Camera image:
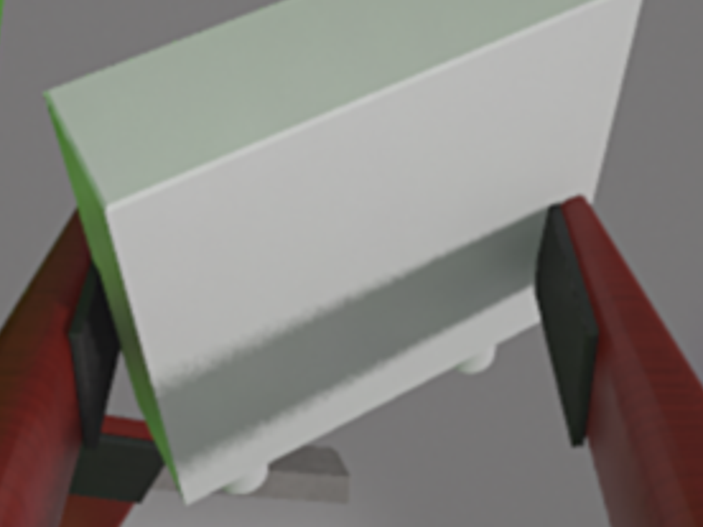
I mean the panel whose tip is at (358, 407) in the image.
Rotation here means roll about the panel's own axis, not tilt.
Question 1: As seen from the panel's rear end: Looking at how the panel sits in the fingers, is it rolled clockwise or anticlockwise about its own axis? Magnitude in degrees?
Anticlockwise, 29°

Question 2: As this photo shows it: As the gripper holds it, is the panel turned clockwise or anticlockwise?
Anticlockwise
